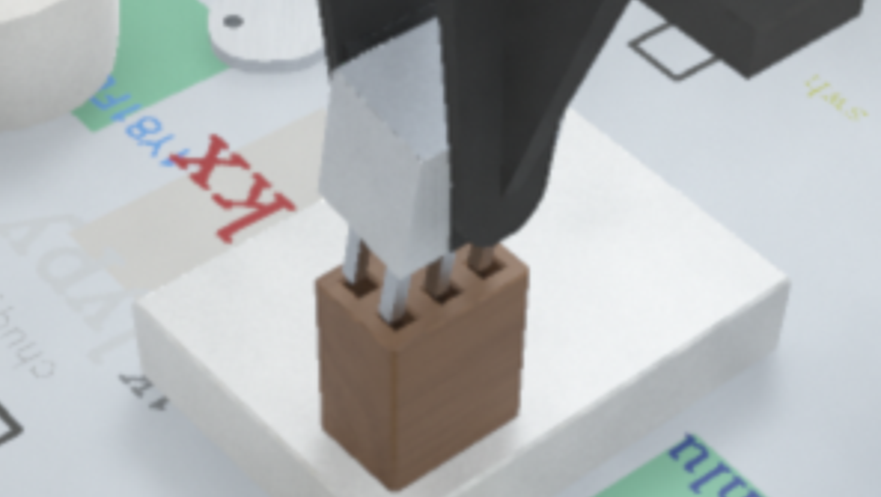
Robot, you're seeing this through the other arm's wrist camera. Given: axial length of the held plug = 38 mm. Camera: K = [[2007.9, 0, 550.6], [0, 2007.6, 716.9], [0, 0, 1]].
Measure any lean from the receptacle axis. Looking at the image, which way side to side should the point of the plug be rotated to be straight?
Right
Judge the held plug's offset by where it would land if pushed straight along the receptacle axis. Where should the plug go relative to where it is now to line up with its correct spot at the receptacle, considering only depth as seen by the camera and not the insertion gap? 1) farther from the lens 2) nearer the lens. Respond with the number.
1
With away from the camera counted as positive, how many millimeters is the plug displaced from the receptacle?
-1.7 mm
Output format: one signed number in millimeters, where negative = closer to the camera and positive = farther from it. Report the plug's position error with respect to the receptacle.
-1.7
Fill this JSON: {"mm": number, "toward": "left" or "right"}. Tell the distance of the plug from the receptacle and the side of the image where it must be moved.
{"mm": 0.8, "toward": "right"}
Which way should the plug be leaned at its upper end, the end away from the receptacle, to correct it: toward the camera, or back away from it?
Back away from it
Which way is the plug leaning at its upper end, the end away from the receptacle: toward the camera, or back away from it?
Toward the camera
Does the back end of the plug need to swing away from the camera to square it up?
Yes
